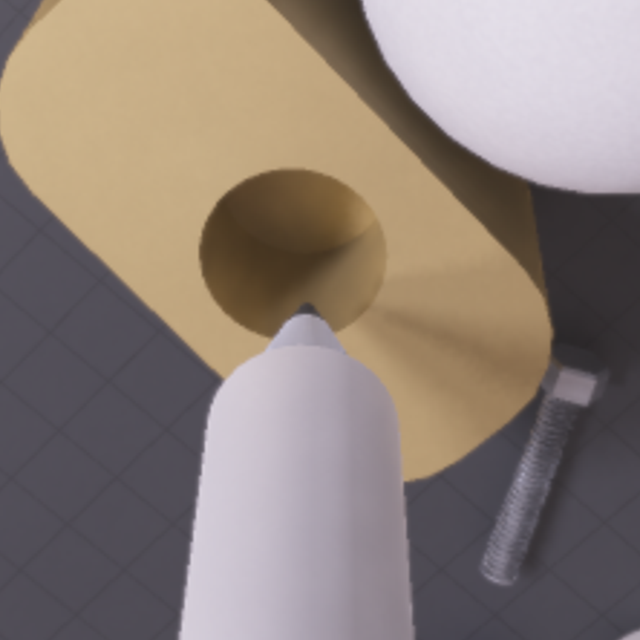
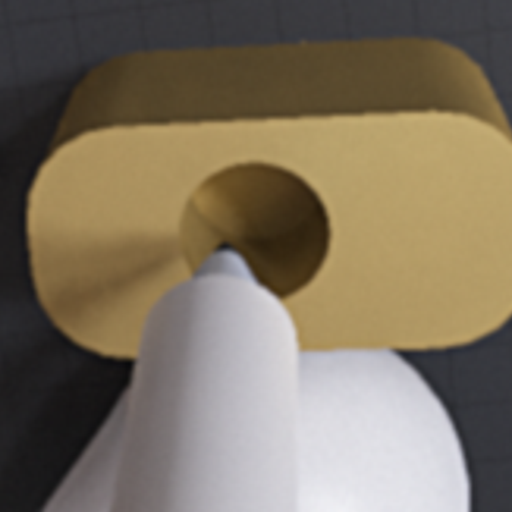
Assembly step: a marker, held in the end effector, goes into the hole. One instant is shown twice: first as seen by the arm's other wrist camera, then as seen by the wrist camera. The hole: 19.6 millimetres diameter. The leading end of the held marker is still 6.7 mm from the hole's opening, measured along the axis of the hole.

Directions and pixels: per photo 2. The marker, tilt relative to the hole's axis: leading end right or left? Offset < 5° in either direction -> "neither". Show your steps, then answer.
Leading end at x=225, y=247
50 mm back along its center line: x=209, y=452
If it were straight, that would be at x=212, y=434
The difference has a component of 1.8 px left
At about 10.39 px/mm, that's 1.8 / 10.39 = 0.2 mm
Its back end leans asin(0.2 / 50) = 0° that way
=> neither
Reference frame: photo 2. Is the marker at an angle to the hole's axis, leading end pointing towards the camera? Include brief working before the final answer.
Leading end at x=225, y=247
50 mm back along its center line: x=209, y=452
If it were straight, that would be at x=212, y=434
The difference has a component of 18.1 px away from the camera
At about 9.29 px/mm, that's 18.1 / 9.29 = 1.9 mm
Its back end leans asin(1.9 / 50) = 2° that way, so its leading end points towards the camera
=> Yes
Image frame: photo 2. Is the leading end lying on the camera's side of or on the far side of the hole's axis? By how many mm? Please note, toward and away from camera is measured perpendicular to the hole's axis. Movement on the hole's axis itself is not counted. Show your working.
Photo 2: leading end at x=225, y=247, hole at x=254, y=234
Photo 1: leading end at x=307, y=310, hole at x=292, y=256
Let g be the gap along the axis, d the offset away from photo 2's camera, and s the offset to the right in photo 2
s ≈ -3.6 mm
In photo 2 it looks 1.8 mm out along the axis: 0.35 g + 0.94 d + 0.02 s = 1.8
In photo 1 it looks 5.3 mm out along the axis: 0.39 g - 0.64 d - 0.66 s = 5.3
Solving: g = 6.7 mm, d = -0.5 mm
=> 0.5 mm to the camera's side
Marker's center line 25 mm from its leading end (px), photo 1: x=303, y=421
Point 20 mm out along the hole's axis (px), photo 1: x=281, y=339
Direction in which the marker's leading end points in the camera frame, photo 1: [0.05, -0.37, 0.93]
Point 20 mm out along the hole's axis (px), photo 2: x=252, y=294
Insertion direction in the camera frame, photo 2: [0.08, -0.32, 0.95]
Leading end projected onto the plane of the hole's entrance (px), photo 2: x=227, y=229
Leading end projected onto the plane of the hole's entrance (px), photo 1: x=310, y=284
